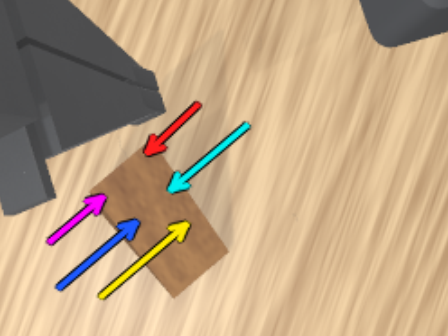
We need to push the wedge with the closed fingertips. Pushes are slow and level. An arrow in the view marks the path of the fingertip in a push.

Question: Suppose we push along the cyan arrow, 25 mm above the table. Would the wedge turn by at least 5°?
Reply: No
